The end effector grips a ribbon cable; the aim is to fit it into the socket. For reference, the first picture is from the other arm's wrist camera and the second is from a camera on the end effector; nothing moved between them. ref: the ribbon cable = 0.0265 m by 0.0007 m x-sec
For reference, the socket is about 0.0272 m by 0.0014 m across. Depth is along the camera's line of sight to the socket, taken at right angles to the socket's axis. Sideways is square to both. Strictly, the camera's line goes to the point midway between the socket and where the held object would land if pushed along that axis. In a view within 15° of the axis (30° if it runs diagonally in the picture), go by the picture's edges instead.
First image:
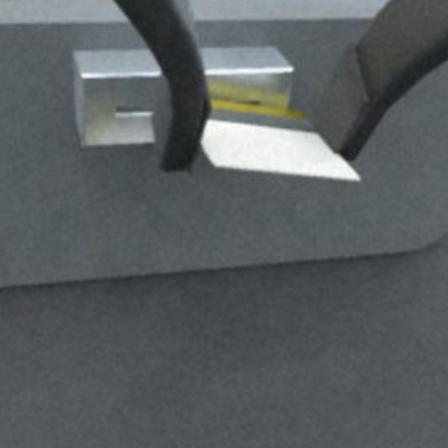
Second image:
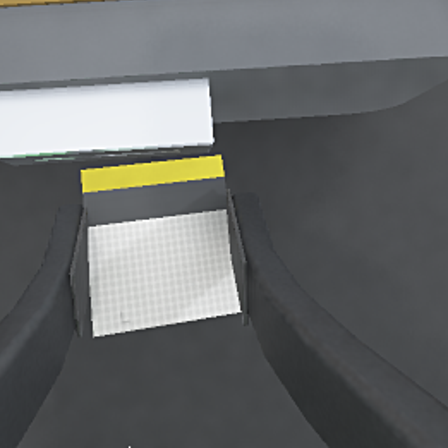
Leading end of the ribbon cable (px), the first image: (236, 104)
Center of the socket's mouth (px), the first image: (189, 108)
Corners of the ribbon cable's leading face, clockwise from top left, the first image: (171, 94), (297, 111), (296, 114), (171, 97)
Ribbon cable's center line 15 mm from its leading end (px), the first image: (263, 139)
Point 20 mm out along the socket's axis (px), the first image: (214, 155)
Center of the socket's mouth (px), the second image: (107, 155)
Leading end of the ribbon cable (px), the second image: (152, 162)
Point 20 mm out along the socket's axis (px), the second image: (110, 268)
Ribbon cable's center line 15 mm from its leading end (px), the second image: (162, 246)
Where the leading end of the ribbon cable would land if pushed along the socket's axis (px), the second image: (152, 151)
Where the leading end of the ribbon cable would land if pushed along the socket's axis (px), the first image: (233, 100)

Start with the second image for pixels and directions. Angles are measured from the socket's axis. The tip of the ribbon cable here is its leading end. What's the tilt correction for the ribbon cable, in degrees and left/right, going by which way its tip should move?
3° right

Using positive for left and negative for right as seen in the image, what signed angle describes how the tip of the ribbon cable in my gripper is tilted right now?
3°

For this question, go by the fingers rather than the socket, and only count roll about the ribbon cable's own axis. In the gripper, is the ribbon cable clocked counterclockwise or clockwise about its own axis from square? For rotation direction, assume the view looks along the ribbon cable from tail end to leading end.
Clockwise

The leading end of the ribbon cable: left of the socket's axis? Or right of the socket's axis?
Right

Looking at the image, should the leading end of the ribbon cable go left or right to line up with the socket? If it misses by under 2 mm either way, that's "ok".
Left

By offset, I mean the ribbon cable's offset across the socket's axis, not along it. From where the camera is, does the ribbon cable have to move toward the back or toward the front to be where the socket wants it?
back

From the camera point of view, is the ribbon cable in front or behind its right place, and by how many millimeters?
In front, 2 mm

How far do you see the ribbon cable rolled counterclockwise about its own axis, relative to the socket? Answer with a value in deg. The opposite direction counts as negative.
-11
